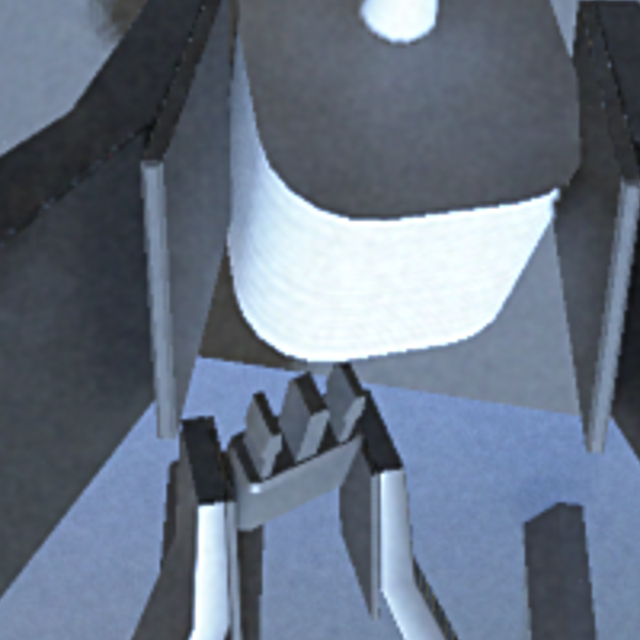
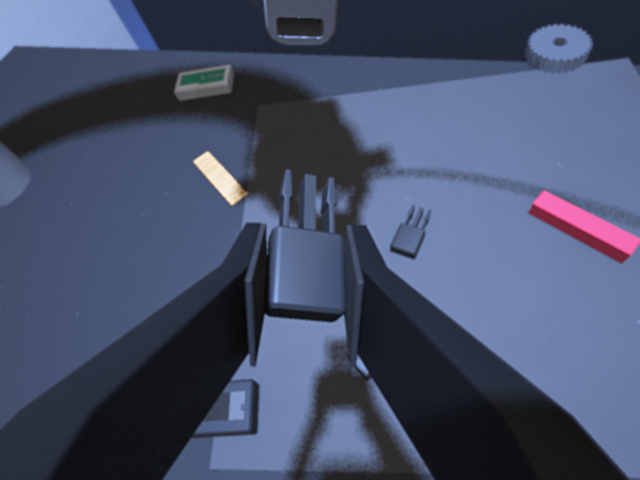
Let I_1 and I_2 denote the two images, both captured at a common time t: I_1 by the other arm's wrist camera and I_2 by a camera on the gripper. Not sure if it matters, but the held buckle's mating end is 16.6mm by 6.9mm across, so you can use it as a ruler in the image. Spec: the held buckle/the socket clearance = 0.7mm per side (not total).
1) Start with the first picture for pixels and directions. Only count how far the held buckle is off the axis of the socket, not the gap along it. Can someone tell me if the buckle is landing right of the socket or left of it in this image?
It's landing right of it.
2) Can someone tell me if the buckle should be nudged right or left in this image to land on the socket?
It should be nudged left.
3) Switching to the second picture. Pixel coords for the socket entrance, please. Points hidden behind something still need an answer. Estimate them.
(299, 27)
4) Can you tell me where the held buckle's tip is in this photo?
(307, 180)
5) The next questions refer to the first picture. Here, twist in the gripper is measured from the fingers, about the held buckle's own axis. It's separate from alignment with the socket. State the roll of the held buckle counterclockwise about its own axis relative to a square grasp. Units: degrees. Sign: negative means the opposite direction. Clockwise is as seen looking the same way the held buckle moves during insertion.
-15
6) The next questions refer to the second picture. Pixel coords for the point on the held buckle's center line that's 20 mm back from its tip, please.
(306, 238)
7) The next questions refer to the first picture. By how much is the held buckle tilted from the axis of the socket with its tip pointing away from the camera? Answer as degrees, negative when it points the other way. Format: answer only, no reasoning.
0
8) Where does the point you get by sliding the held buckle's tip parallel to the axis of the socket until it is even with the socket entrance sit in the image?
(385, 153)
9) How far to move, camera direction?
4.1 mm toward the camera.
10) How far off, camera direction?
4.1 mm too far from the camera.
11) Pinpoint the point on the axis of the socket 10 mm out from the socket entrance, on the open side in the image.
(337, 225)
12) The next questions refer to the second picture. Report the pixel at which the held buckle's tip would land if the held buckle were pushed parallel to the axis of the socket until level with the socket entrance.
(310, 34)
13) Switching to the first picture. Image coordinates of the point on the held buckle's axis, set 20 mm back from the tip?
(295, 440)
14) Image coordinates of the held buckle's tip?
(310, 394)
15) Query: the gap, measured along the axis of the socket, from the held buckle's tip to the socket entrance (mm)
69.3
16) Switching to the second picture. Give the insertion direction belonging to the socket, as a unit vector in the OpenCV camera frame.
[0.01, -0.88, 0.48]
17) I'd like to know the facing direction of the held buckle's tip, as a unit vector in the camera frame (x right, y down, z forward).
[0.01, -0.88, 0.48]
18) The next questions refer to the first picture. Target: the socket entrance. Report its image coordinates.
(350, 179)
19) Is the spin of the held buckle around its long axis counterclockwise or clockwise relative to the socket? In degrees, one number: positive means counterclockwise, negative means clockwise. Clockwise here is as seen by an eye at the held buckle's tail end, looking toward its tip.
-15
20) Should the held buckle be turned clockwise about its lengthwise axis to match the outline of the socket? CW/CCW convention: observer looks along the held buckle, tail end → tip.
no
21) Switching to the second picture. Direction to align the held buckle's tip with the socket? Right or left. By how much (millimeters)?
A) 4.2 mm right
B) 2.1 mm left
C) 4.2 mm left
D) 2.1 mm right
C
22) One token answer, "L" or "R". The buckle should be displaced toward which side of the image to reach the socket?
L
